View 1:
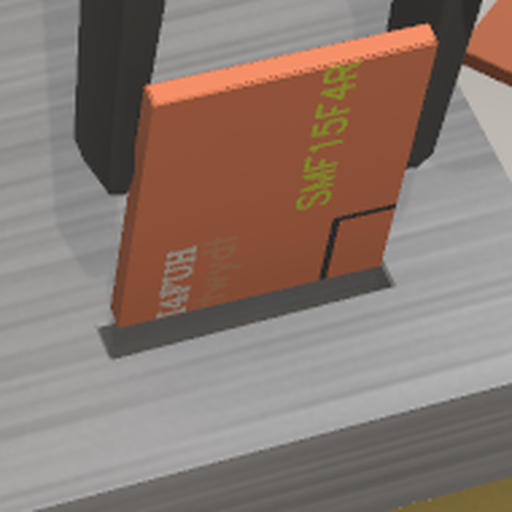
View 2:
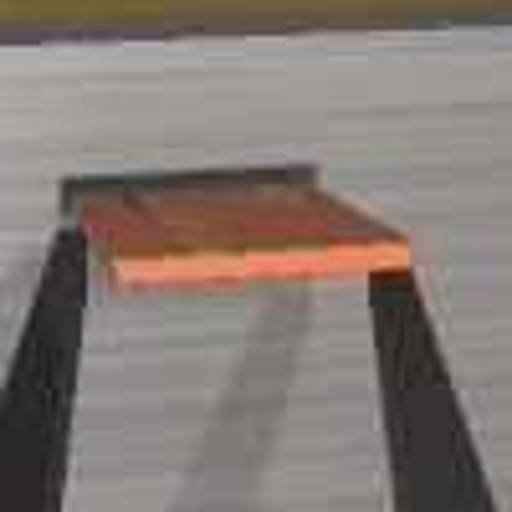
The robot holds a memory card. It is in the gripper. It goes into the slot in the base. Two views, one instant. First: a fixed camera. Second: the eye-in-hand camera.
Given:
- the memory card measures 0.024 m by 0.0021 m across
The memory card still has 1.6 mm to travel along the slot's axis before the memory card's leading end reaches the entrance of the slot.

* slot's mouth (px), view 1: (245, 305)
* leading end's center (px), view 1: (246, 287)
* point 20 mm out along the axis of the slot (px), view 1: (256, 150)
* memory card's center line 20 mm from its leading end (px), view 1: (274, 151)
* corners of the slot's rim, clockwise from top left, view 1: (98, 325), (376, 253), (392, 284), (112, 357)
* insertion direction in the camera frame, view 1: [-0.01, 0.64, 0.77]
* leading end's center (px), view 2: (192, 200)
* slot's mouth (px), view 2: (190, 190)
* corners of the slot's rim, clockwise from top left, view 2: (60, 179), (316, 165), (316, 200), (61, 216)
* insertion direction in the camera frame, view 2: [-0.22, -0.22, 0.95]
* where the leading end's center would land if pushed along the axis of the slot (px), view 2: (189, 195)
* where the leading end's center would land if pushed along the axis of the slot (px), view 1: (245, 300)

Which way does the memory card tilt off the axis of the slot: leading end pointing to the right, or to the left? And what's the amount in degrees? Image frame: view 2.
2° right

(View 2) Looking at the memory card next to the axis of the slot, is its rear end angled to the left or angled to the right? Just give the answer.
left

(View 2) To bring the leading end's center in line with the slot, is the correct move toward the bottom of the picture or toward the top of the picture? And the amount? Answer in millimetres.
0.5 mm up

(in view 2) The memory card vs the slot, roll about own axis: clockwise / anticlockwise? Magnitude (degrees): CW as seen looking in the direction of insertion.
0°

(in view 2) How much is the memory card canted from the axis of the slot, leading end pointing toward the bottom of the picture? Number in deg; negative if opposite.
7

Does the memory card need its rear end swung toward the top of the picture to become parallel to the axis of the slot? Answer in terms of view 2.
no
